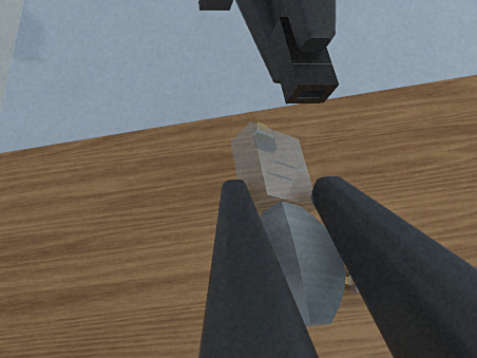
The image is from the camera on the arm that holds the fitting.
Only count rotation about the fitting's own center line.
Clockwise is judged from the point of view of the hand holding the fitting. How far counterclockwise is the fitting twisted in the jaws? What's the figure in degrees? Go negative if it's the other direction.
-29

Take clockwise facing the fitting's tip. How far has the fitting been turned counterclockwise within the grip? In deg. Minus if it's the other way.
29

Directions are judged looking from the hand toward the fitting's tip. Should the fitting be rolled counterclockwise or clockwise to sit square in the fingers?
Counterclockwise

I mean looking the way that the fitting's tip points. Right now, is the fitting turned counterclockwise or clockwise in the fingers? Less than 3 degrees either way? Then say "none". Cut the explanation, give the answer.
Clockwise
